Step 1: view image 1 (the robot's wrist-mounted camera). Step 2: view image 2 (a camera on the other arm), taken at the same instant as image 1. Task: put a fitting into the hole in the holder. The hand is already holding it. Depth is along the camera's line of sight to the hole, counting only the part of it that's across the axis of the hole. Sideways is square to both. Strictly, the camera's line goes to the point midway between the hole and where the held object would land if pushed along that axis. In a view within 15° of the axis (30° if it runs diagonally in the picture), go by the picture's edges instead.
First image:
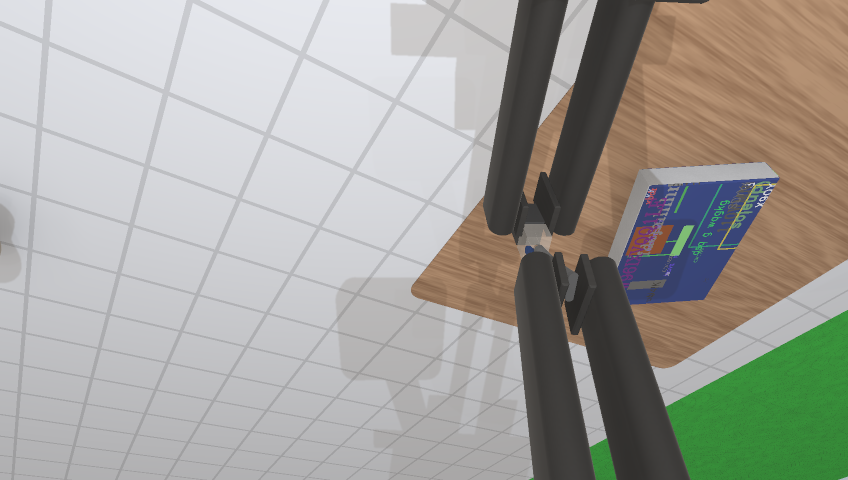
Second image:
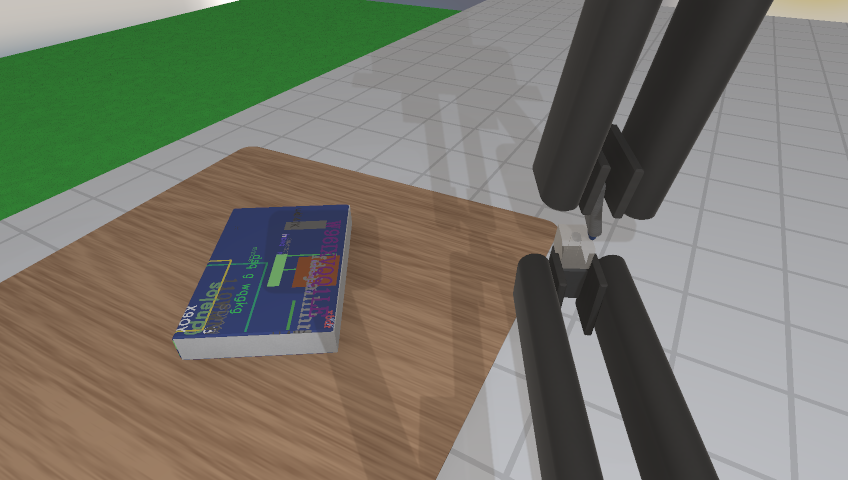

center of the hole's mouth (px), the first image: (536, 248)
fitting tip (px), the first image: (527, 249)
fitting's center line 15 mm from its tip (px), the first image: (549, 268)
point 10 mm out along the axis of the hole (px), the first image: (544, 266)
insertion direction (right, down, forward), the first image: [-0.07, -0.58, 0.81]
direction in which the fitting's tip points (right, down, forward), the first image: [-0.31, -0.41, 0.86]
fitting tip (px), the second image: (591, 236)
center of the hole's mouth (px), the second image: (576, 236)
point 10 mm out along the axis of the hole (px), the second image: (584, 212)
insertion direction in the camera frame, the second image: [0.00, 0.69, 0.72]
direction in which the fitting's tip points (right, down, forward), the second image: [0.25, 0.53, 0.81]
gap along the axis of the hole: 1 mm
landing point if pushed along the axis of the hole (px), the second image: (590, 239)
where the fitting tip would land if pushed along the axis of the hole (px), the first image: (526, 247)
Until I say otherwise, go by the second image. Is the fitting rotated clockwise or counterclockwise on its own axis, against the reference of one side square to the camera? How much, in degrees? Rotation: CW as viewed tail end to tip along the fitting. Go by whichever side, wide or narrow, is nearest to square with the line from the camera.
Hard to tell from this view: somewhere between 3° counterclockwise and 31° counterclockwise. I'd look again from closer, or from another side.
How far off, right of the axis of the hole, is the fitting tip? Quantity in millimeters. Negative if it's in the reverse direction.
4
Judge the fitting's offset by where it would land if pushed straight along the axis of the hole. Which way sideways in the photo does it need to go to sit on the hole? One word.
left
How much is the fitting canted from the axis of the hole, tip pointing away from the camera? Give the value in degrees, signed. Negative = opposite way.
15
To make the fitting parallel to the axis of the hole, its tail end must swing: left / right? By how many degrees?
8° right
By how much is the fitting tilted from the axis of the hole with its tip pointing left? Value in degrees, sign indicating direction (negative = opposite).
-8
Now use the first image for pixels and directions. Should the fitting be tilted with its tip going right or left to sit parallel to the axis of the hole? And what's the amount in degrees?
17° right
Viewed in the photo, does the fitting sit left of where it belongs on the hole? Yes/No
Yes
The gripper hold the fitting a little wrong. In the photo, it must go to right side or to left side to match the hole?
Right side
